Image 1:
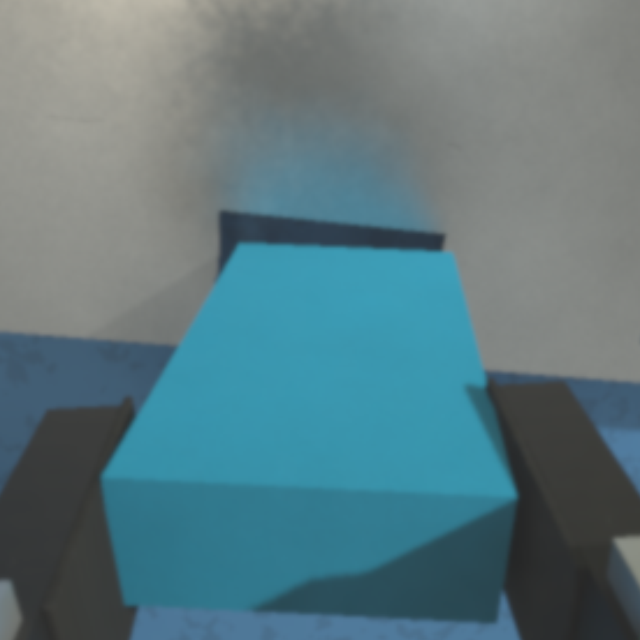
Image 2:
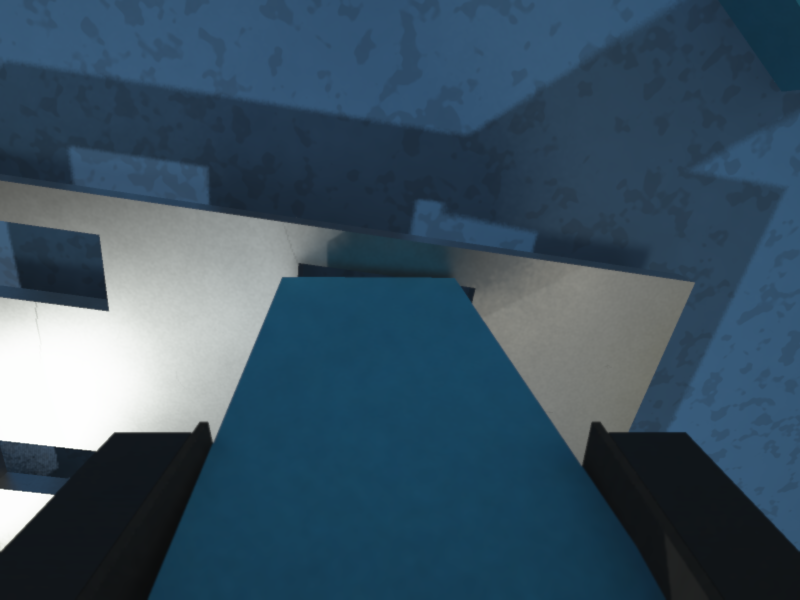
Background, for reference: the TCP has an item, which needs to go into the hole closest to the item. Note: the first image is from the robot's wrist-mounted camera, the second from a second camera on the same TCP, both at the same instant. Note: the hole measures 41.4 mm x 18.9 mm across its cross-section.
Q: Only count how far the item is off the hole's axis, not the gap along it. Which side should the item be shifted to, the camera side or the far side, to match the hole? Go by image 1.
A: The camera side, 3 mm.
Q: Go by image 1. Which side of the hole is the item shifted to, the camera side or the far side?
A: The far side, 3 mm.
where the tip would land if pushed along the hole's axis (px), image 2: (371, 303)
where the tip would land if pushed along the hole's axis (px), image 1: (343, 281)
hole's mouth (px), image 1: (328, 270)
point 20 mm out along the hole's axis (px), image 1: (334, 315)
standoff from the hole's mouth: 4 mm
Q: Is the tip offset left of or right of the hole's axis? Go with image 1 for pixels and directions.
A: right
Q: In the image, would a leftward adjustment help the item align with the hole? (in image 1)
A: Yes
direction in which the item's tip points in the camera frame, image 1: [0.03, -0.42, 0.91]
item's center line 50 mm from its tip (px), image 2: (390, 487)
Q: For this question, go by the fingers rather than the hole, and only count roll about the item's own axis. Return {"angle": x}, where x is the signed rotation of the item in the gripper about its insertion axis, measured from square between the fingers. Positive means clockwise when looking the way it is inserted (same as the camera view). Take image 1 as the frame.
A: {"angle": 2.8}
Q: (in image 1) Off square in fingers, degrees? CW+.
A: +2.8°
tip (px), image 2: (370, 309)
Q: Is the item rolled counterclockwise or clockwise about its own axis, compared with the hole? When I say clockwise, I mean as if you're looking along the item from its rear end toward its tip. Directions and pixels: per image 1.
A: counterclockwise
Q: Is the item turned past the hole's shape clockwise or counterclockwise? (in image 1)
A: counterclockwise
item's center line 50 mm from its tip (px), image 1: (323, 440)
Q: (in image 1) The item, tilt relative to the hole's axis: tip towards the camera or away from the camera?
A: away
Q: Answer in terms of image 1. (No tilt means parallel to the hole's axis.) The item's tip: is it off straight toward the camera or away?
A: Away, by 2.2°.
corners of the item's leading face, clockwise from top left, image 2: (282, 276), (454, 277), (448, 338), (286, 340)
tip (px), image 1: (345, 288)
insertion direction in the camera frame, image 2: [0.00, -0.38, 0.93]
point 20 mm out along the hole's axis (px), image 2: (378, 354)
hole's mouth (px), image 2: (382, 312)
